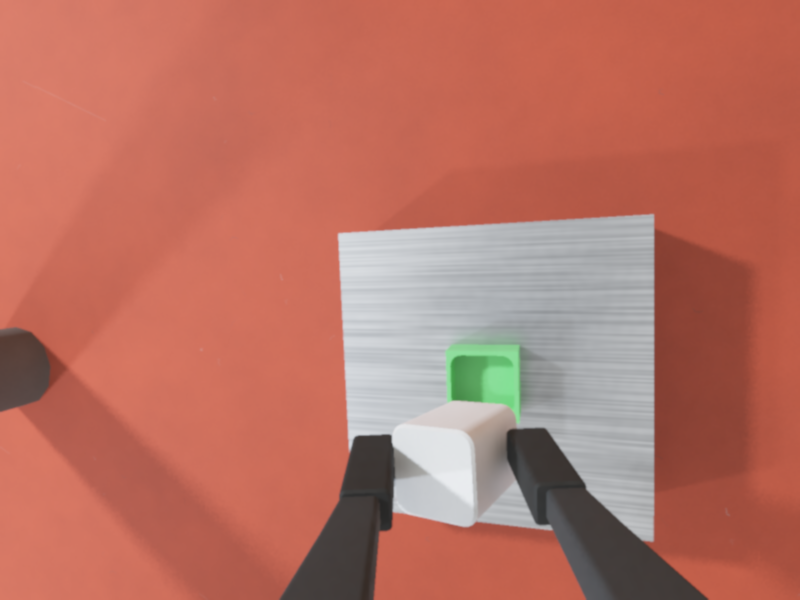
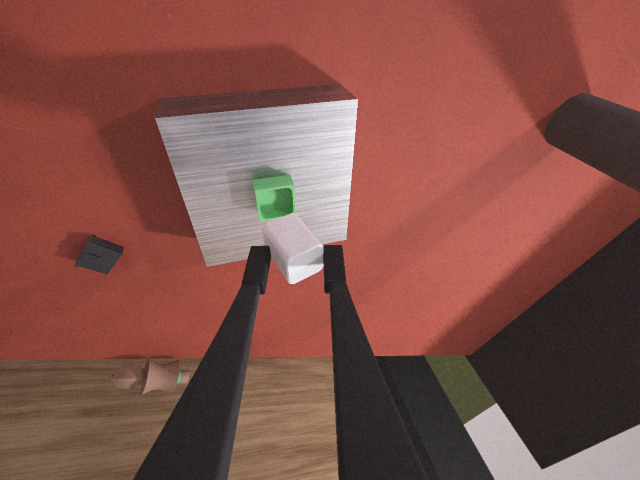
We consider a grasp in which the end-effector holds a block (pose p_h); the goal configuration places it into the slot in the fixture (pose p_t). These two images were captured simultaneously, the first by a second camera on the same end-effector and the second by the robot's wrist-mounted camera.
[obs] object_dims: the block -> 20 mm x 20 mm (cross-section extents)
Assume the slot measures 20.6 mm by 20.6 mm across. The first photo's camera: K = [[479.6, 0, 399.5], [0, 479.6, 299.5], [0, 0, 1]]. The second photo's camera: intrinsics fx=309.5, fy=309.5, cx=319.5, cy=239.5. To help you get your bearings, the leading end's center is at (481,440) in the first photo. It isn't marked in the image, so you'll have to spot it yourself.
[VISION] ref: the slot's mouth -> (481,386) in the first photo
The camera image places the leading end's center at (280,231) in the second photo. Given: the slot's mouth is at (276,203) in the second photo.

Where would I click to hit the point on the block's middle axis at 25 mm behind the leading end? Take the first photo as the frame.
(435,471)

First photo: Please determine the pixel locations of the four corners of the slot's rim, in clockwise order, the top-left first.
(449,354), (513,356), (514,418), (451,415)

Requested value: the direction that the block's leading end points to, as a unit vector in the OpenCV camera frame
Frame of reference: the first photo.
[0.54, -0.02, 0.84]

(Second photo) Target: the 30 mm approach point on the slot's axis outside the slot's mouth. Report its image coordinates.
(286,234)

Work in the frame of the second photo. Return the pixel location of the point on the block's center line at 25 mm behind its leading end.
(304,262)

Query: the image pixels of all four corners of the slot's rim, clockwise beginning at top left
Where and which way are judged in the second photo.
(257,192), (292,186), (293,214), (261,219)

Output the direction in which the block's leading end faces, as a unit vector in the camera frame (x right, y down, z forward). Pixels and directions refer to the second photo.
[-0.53, -0.61, 0.58]

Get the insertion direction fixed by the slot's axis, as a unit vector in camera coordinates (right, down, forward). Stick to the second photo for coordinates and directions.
[-0.28, -0.64, 0.71]

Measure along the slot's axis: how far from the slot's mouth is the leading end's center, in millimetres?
33.0 mm

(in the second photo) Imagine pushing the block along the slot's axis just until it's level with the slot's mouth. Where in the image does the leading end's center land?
(270,197)

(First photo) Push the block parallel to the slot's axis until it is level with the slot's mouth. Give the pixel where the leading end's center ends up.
(493,403)

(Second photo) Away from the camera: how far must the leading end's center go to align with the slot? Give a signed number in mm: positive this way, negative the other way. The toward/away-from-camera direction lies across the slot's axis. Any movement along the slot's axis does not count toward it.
5.9

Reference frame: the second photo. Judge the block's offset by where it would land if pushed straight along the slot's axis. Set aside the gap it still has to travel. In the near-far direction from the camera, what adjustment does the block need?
Move it farther from the camera.

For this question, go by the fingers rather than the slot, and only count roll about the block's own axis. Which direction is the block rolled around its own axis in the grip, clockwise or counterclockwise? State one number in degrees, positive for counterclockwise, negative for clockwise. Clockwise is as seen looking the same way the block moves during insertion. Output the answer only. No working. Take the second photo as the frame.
0.3

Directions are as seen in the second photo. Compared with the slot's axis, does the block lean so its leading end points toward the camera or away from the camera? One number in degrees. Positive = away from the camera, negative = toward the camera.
-6.4

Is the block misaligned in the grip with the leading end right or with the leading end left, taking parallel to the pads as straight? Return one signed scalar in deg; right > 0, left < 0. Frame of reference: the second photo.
-31.4

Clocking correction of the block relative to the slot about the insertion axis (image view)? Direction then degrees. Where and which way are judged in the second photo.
CW 2.7 deg

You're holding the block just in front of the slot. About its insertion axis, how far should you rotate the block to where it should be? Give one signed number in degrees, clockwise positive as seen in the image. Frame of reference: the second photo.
+2.7°

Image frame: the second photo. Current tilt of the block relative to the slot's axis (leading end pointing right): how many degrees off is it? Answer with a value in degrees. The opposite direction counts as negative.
-15.3

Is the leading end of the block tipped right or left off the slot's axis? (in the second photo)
left

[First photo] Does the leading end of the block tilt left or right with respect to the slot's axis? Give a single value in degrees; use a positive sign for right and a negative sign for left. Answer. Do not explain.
16.3

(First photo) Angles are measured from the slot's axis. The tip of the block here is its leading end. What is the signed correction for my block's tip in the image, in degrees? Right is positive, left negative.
-16.3°
